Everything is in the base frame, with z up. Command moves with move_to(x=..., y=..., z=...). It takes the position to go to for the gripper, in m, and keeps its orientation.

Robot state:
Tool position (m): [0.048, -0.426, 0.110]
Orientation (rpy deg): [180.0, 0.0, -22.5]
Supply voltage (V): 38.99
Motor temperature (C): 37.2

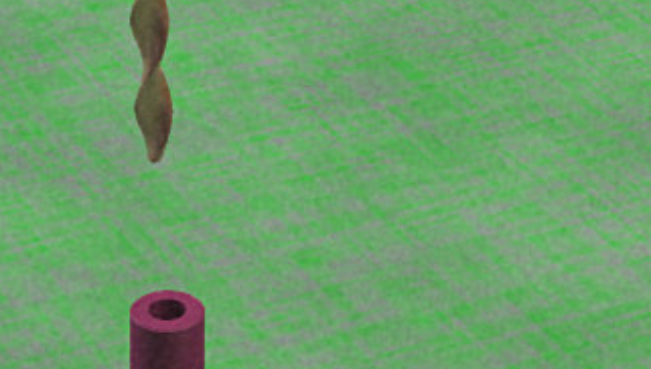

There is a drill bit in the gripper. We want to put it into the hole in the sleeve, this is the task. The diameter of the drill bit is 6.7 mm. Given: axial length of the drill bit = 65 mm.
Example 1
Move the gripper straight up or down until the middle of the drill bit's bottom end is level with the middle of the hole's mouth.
move_to(x=0.048, y=-0.426, z=0.077)
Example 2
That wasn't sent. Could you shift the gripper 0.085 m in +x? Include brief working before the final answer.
Now at [0.048, -0.426, 0.110]
Move by [0.085, 0.000, 0.000]
x: 0.048 + 0.085 = 0.133
y: -0.426 + 0.000 = -0.426
z: 0.110 + 0.000 = 0.110
So: move_to(x=0.133, y=-0.426, z=0.110)
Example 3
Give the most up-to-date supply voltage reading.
38.99 V
